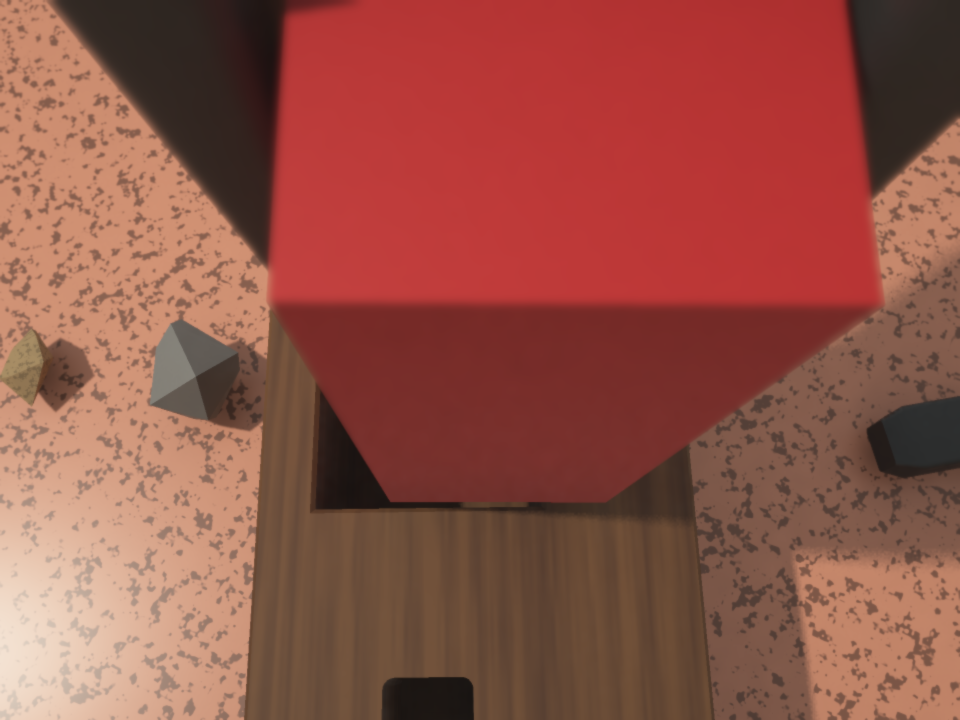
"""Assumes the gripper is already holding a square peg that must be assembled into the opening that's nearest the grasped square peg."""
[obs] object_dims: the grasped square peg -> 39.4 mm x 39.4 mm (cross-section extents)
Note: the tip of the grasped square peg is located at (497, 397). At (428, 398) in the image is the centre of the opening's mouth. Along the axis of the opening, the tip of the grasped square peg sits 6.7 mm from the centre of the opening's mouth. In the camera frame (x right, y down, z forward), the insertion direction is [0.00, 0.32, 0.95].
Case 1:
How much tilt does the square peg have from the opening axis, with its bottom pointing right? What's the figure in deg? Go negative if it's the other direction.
-1

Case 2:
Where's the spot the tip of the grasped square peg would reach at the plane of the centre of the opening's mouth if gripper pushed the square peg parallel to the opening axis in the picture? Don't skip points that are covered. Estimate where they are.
(496, 406)

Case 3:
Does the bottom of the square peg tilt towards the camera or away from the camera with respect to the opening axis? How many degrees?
Away, 3°

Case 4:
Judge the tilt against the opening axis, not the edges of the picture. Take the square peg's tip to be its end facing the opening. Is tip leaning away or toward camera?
away

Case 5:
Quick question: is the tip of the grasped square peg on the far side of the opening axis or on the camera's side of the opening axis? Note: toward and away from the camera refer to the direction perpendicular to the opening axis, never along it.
Camera's side

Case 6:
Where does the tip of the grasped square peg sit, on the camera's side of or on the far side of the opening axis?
Camera's side

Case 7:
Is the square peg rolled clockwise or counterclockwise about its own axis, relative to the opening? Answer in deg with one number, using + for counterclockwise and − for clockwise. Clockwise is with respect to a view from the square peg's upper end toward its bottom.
-1

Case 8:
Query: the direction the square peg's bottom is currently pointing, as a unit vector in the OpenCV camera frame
[-0.02, 0.27, 0.96]

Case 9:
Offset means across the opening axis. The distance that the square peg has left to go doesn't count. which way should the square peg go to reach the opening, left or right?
left

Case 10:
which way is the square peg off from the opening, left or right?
right

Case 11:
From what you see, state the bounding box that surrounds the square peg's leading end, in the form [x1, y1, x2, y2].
[390, 297, 605, 502]

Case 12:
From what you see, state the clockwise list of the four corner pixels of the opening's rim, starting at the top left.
(323, 298), (533, 295), (541, 505), (314, 508)

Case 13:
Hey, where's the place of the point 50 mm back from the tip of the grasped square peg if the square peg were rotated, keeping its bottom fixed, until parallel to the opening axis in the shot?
(507, 293)

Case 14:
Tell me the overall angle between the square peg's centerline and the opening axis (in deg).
3°
